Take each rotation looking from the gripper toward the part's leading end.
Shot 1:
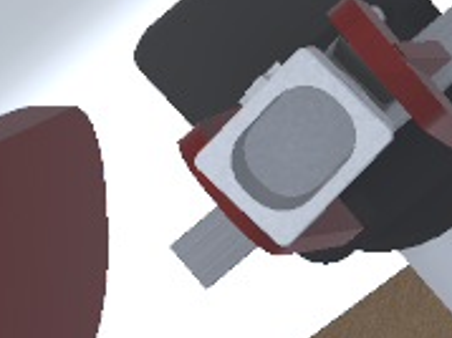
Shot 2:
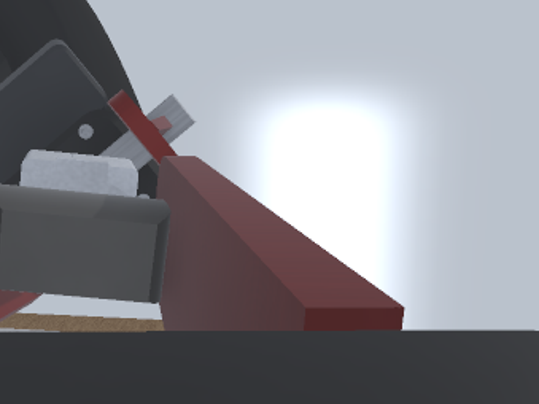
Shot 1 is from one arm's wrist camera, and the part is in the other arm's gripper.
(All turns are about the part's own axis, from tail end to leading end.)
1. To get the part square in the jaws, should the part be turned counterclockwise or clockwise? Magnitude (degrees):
counterclockwise, 6 degrees
